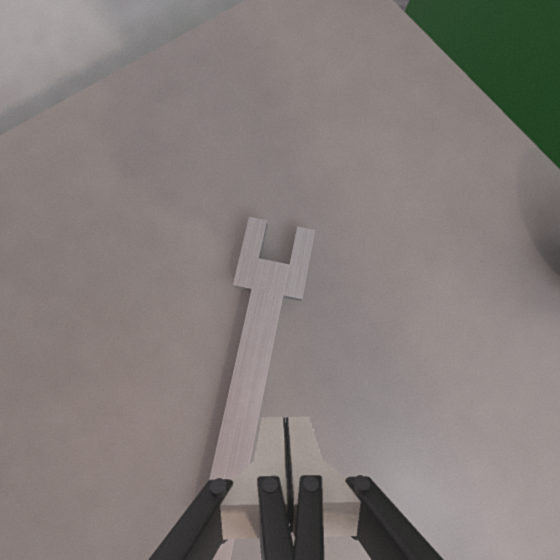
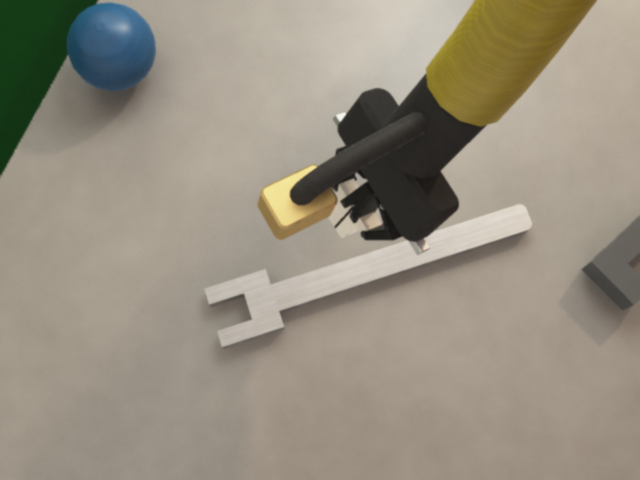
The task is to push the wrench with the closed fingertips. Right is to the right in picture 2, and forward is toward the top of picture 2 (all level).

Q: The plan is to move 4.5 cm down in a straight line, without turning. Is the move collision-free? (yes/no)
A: yes
